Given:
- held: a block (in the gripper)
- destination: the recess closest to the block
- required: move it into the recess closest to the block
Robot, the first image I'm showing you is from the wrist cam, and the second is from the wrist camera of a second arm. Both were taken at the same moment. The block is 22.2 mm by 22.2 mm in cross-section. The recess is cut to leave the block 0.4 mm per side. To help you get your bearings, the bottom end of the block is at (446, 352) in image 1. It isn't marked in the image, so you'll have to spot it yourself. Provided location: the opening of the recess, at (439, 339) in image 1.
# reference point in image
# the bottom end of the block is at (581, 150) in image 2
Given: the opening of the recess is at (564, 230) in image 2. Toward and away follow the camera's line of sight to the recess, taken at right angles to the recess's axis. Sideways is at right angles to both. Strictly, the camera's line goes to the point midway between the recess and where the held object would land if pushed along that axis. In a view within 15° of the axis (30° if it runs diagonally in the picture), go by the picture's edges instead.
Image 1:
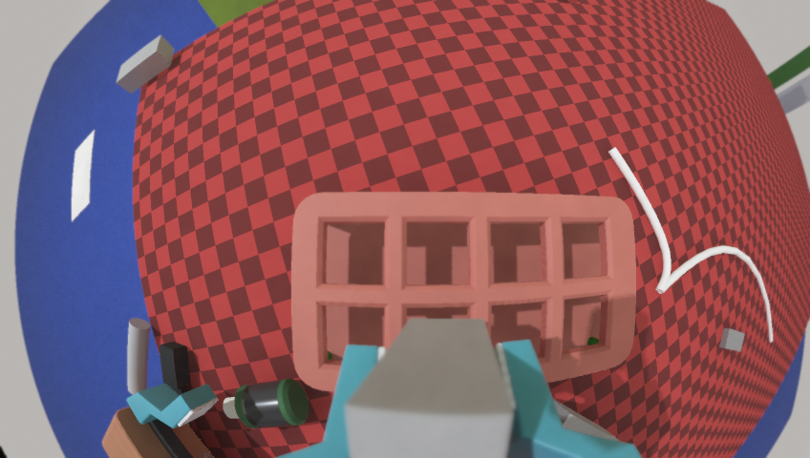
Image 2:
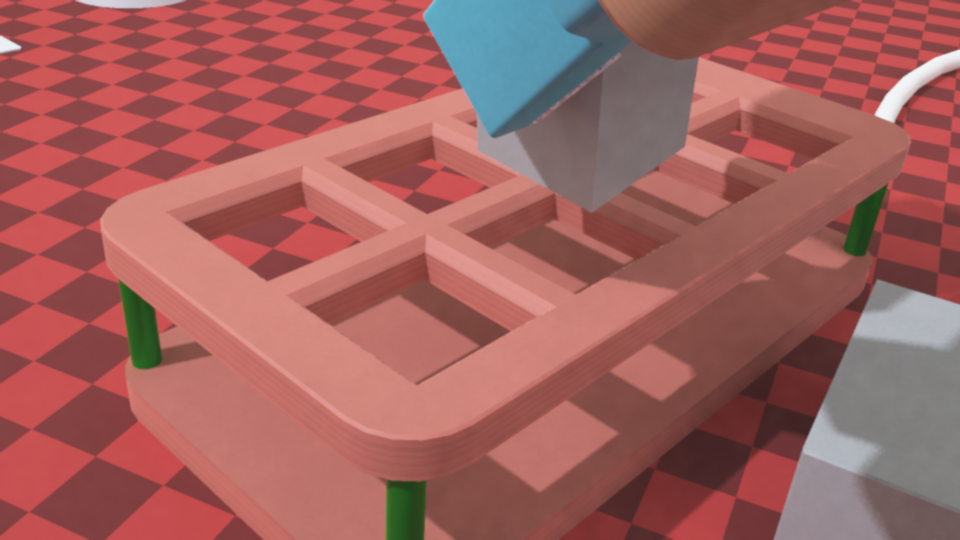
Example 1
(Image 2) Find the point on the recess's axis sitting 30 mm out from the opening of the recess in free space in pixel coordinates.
(587, 47)
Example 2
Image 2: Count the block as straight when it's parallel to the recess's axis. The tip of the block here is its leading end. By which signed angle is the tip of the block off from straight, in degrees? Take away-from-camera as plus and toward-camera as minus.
+10°
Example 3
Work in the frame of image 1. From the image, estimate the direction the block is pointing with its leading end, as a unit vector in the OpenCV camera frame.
[0.17, 0.09, 0.98]
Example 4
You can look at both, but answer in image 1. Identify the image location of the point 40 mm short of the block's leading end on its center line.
(434, 423)
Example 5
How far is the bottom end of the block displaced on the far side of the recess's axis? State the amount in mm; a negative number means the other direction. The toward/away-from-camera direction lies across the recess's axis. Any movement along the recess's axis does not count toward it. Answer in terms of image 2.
0.2
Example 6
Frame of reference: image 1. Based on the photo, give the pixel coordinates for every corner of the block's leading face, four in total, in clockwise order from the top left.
(410, 317), (483, 318), (480, 383), (410, 381)
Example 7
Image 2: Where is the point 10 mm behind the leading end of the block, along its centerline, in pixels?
(585, 93)
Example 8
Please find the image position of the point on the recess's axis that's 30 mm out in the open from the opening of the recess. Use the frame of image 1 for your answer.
(451, 367)
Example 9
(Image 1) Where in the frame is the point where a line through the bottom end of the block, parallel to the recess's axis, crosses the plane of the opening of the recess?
(441, 341)
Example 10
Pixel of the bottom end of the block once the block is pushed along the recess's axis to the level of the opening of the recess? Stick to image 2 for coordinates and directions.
(570, 230)
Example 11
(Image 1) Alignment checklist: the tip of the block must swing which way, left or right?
left
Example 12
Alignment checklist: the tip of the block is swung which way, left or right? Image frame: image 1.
right
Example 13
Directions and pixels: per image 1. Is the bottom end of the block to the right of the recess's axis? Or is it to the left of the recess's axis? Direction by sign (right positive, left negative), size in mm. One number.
0.4
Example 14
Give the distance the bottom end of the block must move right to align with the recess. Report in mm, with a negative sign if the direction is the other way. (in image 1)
-0.4
